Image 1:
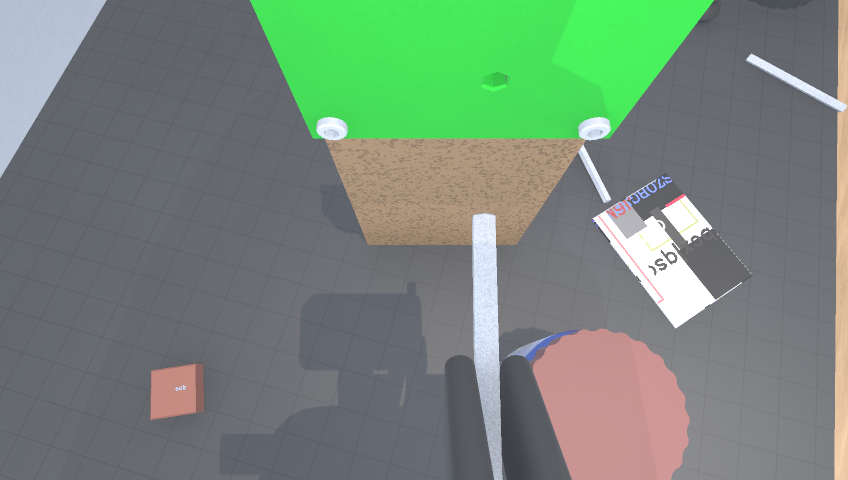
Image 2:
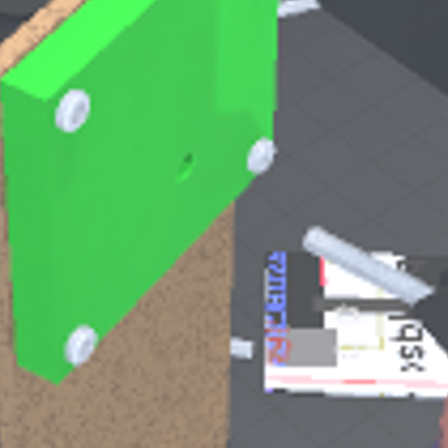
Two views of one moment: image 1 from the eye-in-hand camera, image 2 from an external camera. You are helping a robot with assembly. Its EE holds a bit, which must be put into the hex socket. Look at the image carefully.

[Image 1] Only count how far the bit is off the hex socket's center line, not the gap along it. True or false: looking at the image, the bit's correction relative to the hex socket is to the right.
True
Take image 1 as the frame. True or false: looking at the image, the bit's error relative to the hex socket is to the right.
False
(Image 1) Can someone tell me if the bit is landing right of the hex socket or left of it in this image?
It's landing left of it.
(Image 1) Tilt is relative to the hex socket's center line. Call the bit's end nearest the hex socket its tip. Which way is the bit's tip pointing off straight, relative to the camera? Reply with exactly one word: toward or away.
toward
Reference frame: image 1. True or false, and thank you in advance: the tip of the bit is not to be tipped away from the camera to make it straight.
False
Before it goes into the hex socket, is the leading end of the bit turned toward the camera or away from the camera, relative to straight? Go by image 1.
toward
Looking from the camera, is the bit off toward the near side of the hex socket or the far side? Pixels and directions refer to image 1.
Near side
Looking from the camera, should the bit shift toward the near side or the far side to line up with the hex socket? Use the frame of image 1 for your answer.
Far side
